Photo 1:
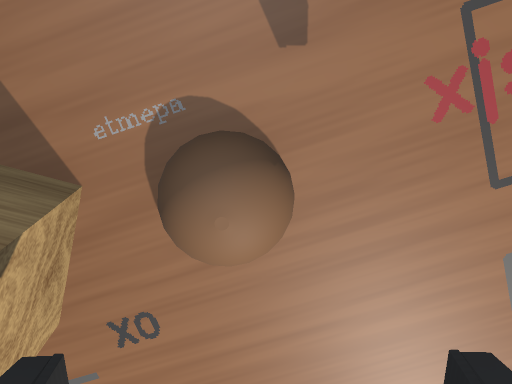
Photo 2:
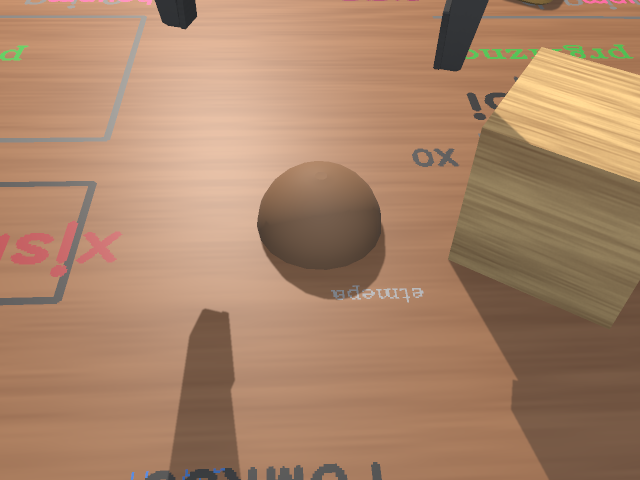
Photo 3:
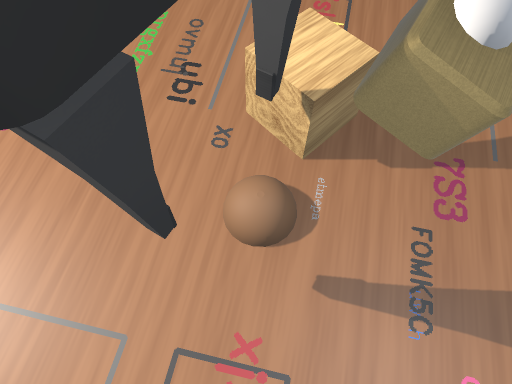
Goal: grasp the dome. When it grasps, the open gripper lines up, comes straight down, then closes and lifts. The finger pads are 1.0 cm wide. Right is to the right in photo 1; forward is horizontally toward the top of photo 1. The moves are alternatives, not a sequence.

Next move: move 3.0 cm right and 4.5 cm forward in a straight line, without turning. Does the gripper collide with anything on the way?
No.

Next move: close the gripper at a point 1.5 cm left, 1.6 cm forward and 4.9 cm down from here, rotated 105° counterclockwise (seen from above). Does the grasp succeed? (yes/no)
no

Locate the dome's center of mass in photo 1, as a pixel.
(224, 206)

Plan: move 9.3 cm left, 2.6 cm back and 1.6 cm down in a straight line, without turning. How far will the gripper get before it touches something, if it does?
About 3.7 cm

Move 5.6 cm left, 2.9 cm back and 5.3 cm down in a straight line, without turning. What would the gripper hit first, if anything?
The cube
